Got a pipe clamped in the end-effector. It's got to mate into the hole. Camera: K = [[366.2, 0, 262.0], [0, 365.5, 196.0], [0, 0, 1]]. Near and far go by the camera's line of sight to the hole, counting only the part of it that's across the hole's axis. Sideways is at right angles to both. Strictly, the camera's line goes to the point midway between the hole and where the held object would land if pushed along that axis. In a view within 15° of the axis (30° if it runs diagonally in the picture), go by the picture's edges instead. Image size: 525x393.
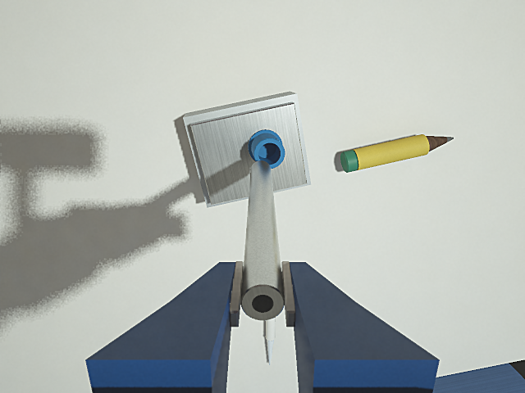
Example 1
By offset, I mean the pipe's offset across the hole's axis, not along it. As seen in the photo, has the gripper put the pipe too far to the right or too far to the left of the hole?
It has put it too far to the left.
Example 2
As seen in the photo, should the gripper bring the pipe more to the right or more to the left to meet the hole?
It should bring it more to the right.
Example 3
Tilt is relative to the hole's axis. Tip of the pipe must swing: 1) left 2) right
1
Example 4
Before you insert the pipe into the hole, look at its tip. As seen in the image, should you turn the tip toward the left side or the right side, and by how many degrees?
The left side, 6 degrees
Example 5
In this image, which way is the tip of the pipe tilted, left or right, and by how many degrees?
Right, 6 degrees
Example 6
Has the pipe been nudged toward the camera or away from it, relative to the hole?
Away from it
